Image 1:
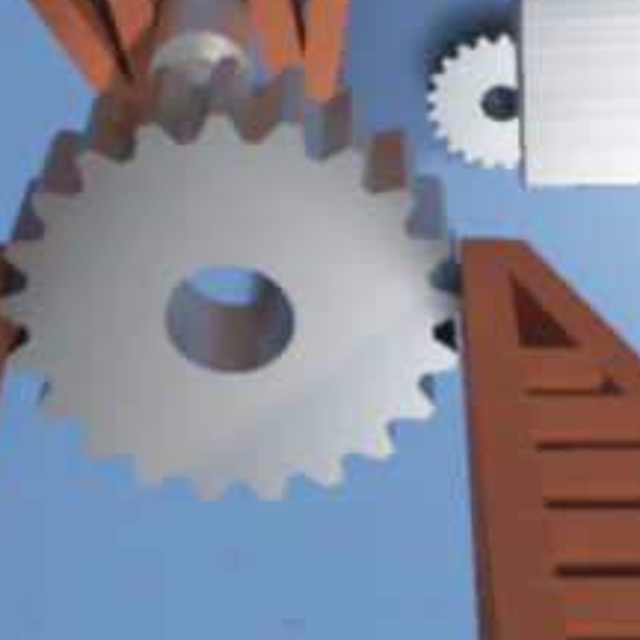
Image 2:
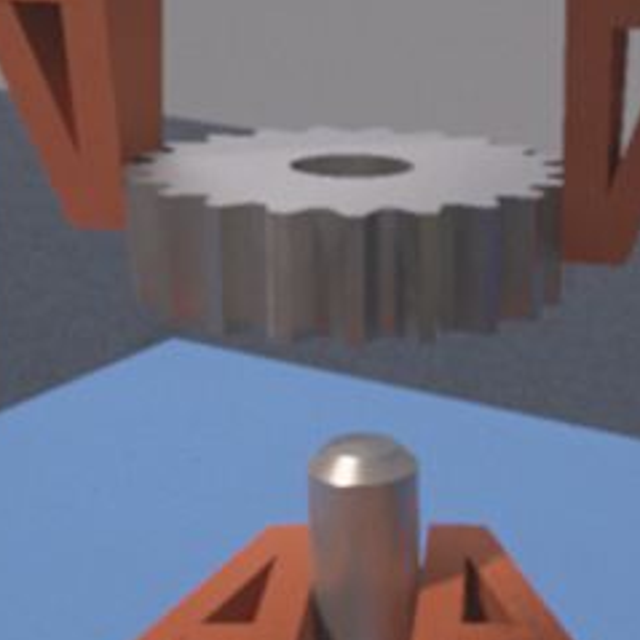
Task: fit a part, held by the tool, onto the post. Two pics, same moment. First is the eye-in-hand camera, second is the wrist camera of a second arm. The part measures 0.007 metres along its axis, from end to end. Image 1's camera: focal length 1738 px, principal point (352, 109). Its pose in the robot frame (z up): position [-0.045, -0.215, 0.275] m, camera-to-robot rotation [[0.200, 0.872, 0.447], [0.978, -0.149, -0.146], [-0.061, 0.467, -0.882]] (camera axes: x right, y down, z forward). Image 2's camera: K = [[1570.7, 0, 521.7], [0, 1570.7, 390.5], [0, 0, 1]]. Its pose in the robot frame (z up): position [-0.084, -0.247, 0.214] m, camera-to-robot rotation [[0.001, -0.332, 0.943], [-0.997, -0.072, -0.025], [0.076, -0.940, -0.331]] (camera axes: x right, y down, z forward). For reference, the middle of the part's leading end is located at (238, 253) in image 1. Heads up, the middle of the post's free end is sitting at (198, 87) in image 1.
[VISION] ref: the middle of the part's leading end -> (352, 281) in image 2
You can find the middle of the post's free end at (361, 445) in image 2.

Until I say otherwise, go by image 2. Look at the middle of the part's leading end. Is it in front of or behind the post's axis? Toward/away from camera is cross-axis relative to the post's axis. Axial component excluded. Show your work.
Image 2: leading end at (352, 281), post at (361, 445)
Image 1: leading end at (238, 253), post at (198, 87)
Let g be the gap along the axis, d the offset away from image 2's camera, and s the offset to the right in image 2
s ≈ -0.2 mm
In image 2 it looks 9.9 mm out along the axis: 0.94 g + 0.35 d = 9.9
In image 1 it looks 9.5 mm out along the axis: 0.46 g + 0.79 d + 0.41 s = 9.5
Solving: g = 7.7 mm, d = 7.7 mm
Final answer: behind
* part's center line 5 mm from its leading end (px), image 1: (232, 299)
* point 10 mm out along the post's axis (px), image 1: (188, 167)
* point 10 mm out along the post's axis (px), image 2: (356, 276)
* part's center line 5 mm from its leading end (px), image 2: (352, 200)
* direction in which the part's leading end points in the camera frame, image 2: [-0.03, 0.94, 0.33]
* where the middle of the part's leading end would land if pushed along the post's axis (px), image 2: (357, 401)
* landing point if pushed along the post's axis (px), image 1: (243, 188)
